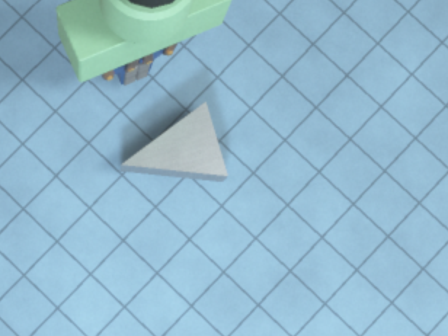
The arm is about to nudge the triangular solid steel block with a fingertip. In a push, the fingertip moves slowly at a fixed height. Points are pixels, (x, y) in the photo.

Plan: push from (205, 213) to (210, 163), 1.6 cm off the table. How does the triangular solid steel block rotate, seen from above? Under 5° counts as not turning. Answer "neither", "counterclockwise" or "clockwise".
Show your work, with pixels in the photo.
In the photo, it goes mostly up.
The center of mass is at (183, 150).
The push's line passes right of the center of mass.
Pushing up, right of the center of mass, turns it counterclockwise.
Answer: counterclockwise
